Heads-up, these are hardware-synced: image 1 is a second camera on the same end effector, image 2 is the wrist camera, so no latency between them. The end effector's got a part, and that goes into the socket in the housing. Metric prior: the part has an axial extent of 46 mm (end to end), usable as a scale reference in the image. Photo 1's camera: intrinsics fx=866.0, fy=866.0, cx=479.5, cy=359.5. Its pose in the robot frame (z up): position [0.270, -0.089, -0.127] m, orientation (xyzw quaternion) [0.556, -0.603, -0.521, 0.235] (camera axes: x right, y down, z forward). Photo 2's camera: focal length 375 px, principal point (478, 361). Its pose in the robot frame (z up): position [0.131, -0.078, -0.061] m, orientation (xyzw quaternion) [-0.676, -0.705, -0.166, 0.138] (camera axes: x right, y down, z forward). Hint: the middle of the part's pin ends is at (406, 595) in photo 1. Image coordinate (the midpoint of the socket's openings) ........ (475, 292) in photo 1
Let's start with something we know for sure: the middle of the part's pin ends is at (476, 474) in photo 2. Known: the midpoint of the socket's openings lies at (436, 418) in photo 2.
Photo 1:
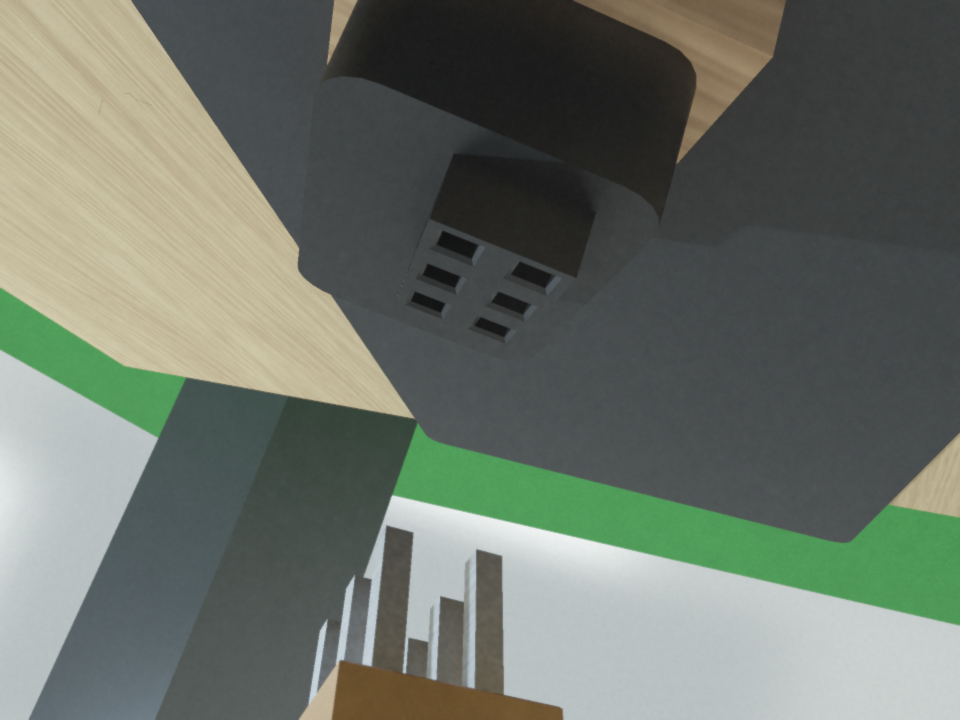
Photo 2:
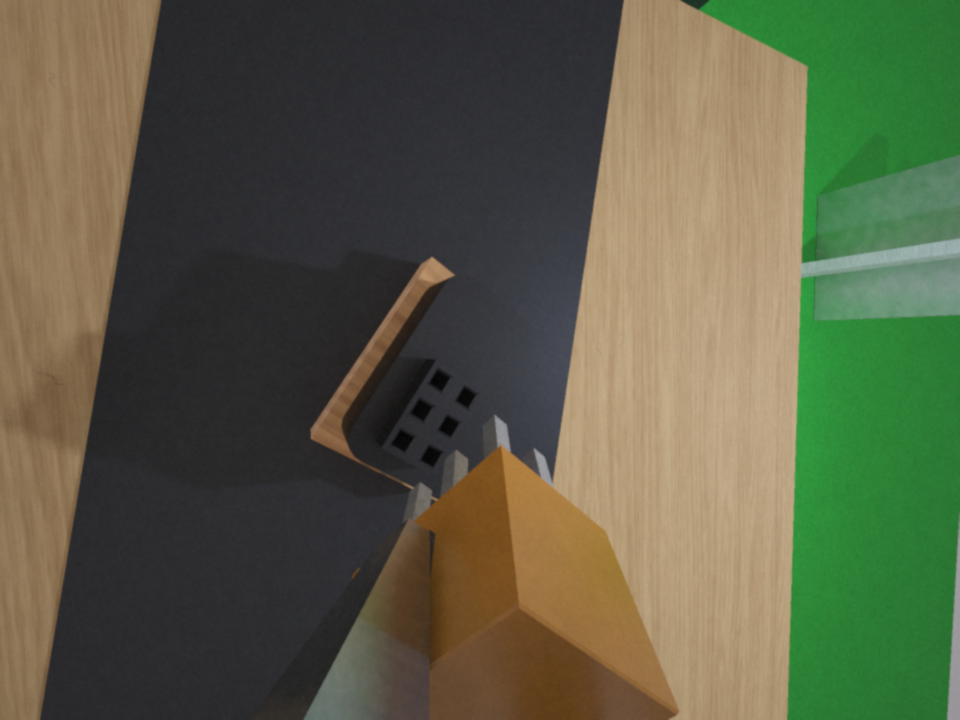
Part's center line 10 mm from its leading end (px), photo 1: (400, 665)
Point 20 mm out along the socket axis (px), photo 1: (436, 406)
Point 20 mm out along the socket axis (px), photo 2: (457, 431)
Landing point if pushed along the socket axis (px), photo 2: (417, 429)
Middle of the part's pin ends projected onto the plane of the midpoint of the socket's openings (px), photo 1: (507, 287)
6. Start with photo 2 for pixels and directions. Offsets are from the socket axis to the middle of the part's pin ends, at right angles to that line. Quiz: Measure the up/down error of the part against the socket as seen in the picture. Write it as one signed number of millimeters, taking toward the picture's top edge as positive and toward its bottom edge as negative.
-3.0 mm
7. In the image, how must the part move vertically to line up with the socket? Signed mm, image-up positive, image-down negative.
+3.0 mm
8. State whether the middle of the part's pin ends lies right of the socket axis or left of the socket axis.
Left
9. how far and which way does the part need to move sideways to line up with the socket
6.6 mm right
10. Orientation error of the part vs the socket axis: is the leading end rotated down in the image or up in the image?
Up
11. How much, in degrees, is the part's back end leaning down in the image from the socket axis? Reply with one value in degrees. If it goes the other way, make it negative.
19
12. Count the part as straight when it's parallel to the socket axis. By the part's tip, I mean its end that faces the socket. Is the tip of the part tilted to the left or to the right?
The tip is tilted to the right.
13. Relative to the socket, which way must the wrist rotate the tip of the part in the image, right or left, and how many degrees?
Left, 23 degrees
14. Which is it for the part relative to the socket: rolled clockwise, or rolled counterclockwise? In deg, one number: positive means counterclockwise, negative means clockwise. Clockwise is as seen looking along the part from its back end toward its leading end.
-6
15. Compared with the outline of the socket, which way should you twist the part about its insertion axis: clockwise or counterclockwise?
Twist it counterclockwise.
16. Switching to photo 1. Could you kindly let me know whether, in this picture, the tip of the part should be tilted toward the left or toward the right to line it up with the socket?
The tip should be tilted toward the right.
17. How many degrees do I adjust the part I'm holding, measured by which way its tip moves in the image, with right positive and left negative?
12°
